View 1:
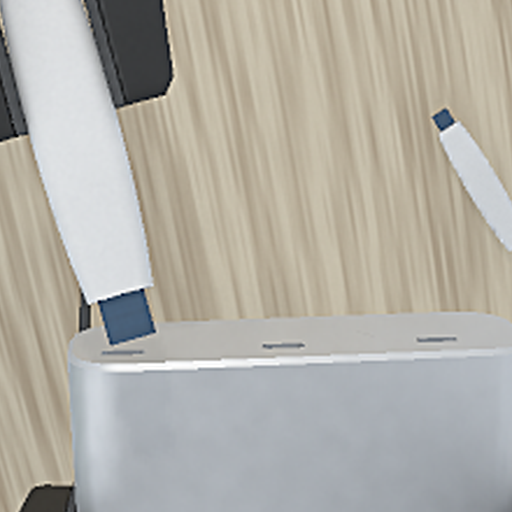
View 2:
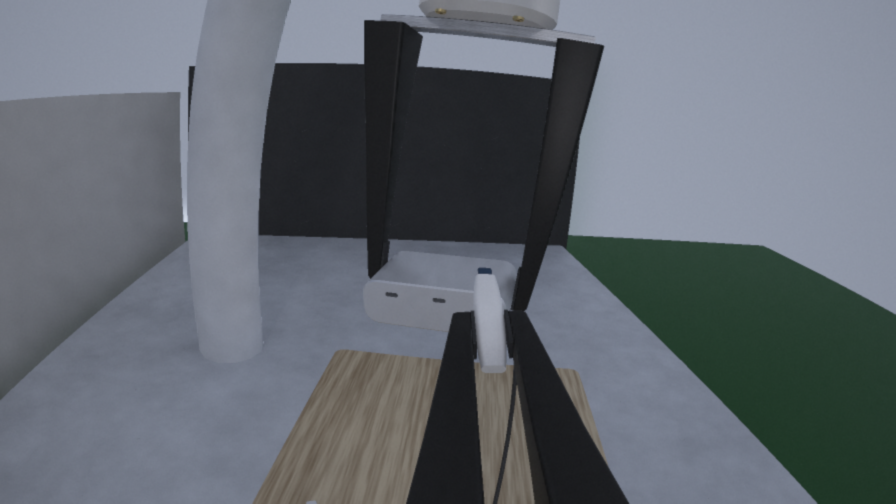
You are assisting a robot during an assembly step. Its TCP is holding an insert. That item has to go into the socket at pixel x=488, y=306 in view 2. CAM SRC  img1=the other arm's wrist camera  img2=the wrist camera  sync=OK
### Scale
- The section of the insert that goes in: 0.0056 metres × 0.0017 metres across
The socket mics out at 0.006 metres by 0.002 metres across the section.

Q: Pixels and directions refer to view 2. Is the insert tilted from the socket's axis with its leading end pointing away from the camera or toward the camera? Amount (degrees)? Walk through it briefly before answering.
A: Leading end at [484, 269]
50 mm back along its center line: [493, 366]
If it were straight, that would be at [455, 328]
The difference has a component of 26.2 px away from the camera
At about 2.71 px/mm, that's 26.2 / 2.71 = 9.7 mm
Its rear end leans asin(9.7 / 50) = 11° that way, so its leading end points toward the camera
Answer: 11° toward
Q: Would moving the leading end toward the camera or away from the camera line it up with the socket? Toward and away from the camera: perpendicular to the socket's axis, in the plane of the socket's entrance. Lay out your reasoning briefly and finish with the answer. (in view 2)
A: View 2: leading end at [484, 269], socket at [488, 306]
View 1: leading end at [133, 339], socket at [122, 352]
Let g be the gap along the axis, d the offset away from view 2's camera, and s the offset to the right in view 2
s ≈ -7.5 mm
In view 2 it looks -13.0 mm out along the axis: 0.46 g + 0.89 d + 0.03 s = -13.0
In view 1 it looks 1.5 mm out along the axis: 0.96 g + 0.27 d + 0.09 s = 1.5
Solving: g = 7.4 mm, d = -18.2 mm
Answer: away
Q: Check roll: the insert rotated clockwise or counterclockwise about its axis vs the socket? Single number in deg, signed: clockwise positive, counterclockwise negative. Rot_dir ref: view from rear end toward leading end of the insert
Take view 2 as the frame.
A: +5
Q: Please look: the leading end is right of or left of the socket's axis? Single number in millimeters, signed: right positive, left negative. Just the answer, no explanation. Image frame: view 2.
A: -7.5
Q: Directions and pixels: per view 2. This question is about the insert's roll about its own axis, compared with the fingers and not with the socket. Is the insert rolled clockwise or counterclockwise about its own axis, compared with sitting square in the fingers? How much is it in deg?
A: 5° clockwise
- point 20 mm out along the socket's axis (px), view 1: [117, 204]
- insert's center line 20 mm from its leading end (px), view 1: [86, 175]
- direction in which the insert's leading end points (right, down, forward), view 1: [0.28, 0.96, 0.02]
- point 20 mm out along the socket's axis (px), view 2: [479, 328]
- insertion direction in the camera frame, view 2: [0.23, -0.33, 0.91]
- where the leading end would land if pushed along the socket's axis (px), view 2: [487, 262]
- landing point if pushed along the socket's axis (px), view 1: [135, 399]
